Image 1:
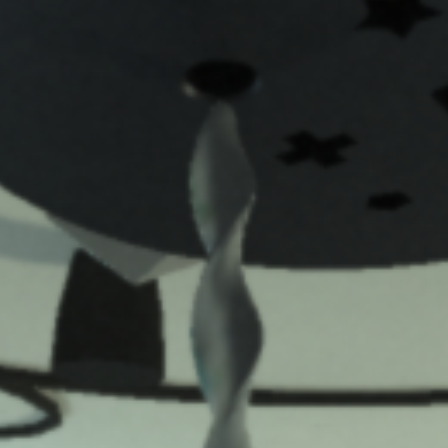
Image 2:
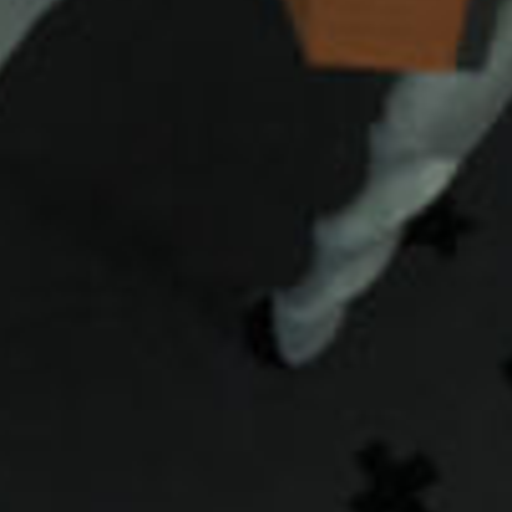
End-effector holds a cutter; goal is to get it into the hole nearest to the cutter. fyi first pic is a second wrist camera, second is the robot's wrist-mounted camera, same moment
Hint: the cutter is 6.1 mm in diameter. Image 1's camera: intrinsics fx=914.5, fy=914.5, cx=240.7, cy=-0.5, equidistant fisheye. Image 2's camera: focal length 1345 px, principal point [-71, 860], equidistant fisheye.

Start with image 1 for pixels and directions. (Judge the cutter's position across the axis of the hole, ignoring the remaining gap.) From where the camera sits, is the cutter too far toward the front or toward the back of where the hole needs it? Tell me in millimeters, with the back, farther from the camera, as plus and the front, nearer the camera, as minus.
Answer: +1.2 mm

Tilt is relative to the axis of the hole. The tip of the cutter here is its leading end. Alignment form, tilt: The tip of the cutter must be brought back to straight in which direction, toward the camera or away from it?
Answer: The tip must be brought back 9° toward the camera.
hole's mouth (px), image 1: [221, 82]
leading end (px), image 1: [221, 121]
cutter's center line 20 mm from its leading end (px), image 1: [226, 304]
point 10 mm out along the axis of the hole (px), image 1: [220, 172]
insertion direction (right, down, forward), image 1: [-0.01, -0.80, 0.60]
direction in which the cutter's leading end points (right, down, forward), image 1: [-0.03, -0.69, 0.72]
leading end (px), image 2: [291, 333]
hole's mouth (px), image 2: [281, 329]
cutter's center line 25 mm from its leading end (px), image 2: [368, 216]
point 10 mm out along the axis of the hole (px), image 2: [305, 306]
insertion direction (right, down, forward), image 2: [0.05, -0.19, 0.98]
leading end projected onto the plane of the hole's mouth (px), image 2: [282, 341]
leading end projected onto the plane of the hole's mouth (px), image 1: [221, 88]

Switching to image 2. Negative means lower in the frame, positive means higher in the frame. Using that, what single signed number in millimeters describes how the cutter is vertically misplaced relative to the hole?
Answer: -1.2 mm

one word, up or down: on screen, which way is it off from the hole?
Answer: down

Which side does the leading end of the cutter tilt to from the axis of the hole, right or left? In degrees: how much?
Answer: 1 degree left
